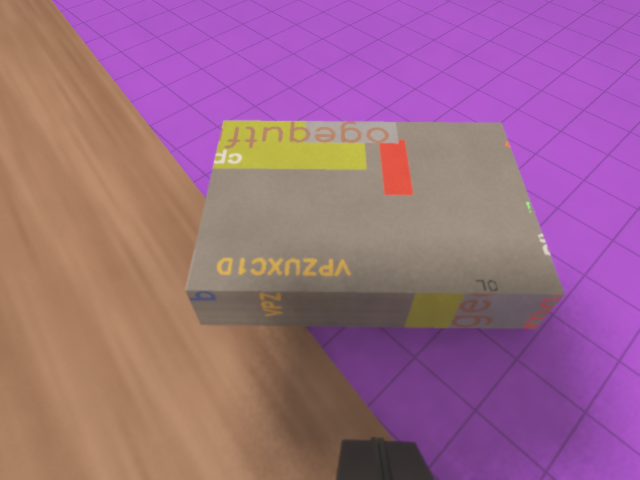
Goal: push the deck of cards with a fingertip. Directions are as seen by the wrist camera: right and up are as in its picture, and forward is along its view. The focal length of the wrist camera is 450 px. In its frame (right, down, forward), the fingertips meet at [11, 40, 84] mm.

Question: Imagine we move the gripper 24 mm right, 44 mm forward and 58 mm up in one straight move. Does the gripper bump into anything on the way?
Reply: Yes
